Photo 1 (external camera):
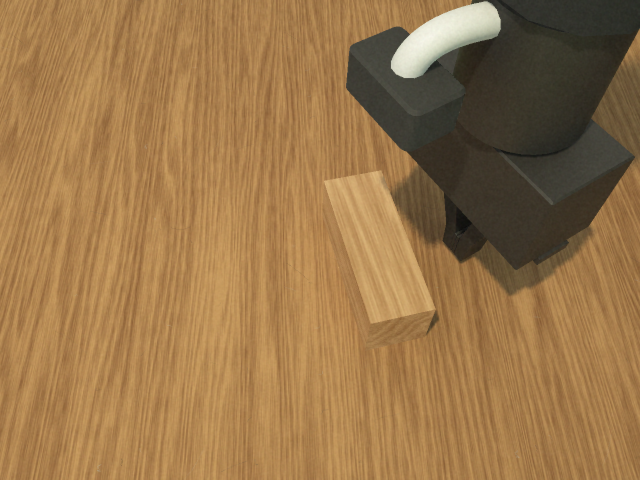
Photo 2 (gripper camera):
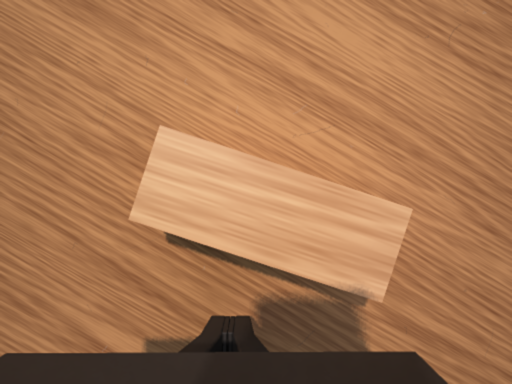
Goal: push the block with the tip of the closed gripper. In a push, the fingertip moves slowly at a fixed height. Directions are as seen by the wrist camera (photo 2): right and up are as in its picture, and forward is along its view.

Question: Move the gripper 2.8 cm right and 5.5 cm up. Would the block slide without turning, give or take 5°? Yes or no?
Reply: No

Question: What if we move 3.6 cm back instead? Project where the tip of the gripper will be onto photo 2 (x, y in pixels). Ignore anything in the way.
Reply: [221, 381]
